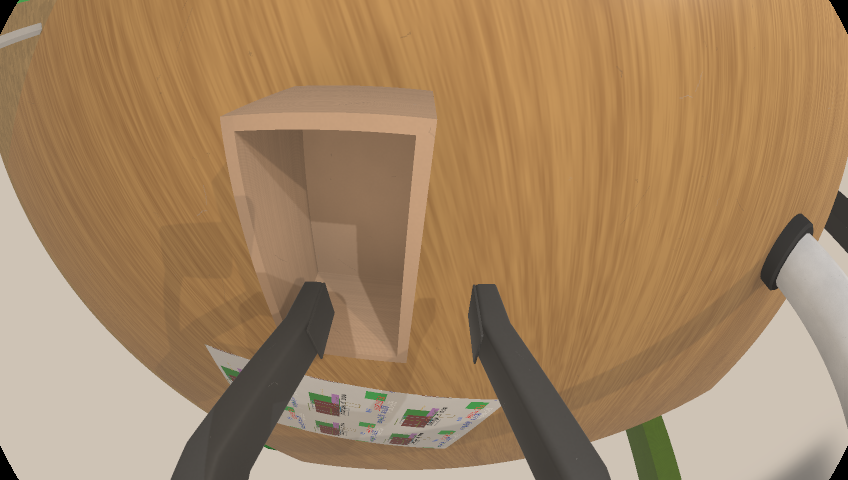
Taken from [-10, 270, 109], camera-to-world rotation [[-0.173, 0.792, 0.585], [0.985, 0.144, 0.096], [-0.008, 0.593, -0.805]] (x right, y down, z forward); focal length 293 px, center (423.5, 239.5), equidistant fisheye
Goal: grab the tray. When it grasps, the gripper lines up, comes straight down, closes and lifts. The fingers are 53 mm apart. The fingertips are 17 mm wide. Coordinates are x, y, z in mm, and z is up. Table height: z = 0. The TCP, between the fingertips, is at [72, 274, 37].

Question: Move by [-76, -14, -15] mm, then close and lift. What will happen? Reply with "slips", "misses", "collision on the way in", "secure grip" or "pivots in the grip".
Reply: collision on the way in

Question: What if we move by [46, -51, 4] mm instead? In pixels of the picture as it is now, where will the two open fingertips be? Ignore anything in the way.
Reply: [243, 342] and [336, 355]

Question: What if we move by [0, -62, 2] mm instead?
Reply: [197, 273] and [302, 281]
